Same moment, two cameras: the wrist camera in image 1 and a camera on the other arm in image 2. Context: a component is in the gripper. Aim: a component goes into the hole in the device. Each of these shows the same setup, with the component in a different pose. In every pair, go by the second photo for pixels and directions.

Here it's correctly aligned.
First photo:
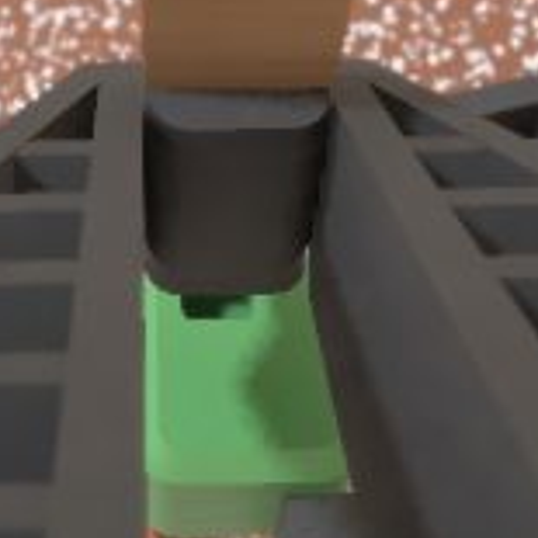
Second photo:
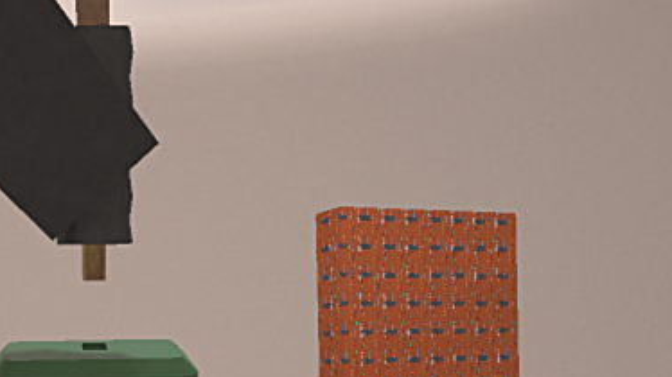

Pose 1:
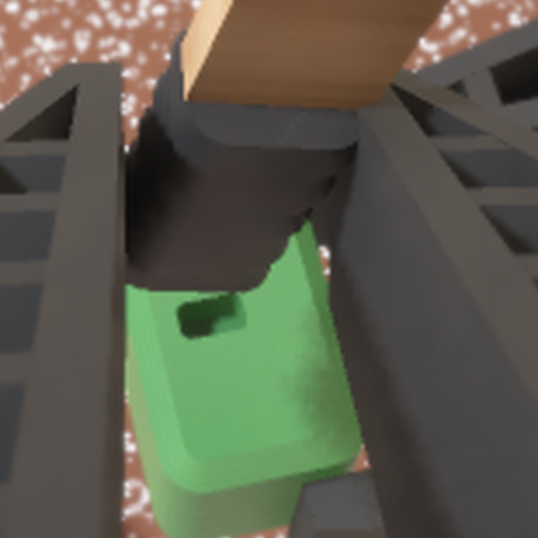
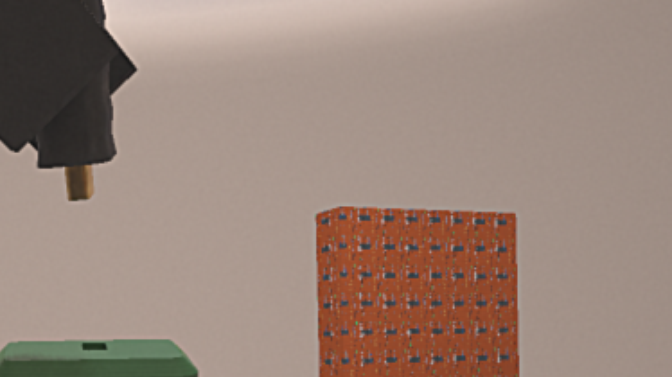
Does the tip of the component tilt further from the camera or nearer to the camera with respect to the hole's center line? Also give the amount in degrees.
8° further
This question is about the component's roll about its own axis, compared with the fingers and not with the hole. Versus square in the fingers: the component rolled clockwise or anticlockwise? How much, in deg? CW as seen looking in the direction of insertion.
1° anticlockwise
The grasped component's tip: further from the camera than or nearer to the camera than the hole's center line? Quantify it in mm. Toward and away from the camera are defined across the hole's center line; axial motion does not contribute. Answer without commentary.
4.1 mm further
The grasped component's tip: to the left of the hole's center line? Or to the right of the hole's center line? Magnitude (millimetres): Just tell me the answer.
1.6 mm left
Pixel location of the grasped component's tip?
(81, 196)
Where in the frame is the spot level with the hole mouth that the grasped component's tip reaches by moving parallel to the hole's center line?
(82, 341)
